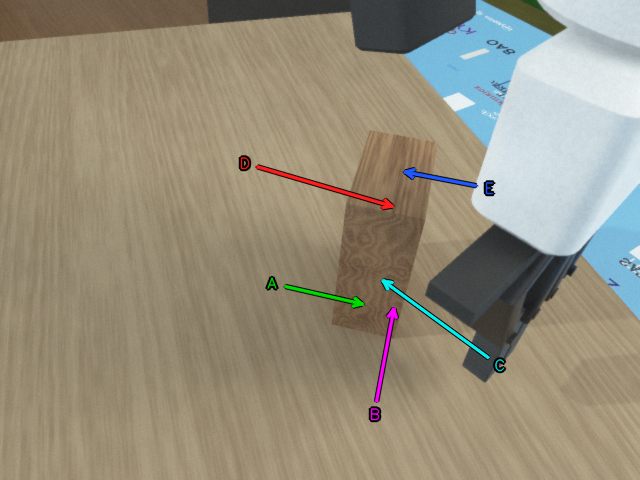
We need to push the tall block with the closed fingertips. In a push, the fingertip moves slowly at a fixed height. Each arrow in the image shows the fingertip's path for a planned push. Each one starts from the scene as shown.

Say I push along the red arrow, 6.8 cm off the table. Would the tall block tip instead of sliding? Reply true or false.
true

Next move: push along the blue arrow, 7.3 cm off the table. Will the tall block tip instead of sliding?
Yes.
